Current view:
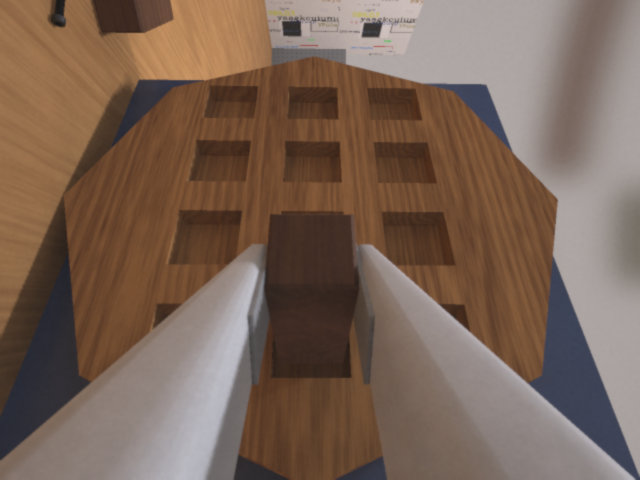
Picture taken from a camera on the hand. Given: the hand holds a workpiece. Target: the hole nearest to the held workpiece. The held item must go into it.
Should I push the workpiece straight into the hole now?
Yes. It's lined up and straight, so guide it straight in.
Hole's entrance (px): (311, 338)
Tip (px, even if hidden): (311, 334)
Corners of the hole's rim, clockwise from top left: (275, 303), (347, 303), (351, 378), (270, 378)
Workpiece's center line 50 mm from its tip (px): (311, 248)
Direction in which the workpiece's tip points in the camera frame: [-0.02, 0.56, 0.83]
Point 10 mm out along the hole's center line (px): (311, 326)
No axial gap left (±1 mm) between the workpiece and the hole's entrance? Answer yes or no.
Yes
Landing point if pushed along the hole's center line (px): (311, 334)
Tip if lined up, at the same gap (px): (311, 338)
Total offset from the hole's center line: 1 mm
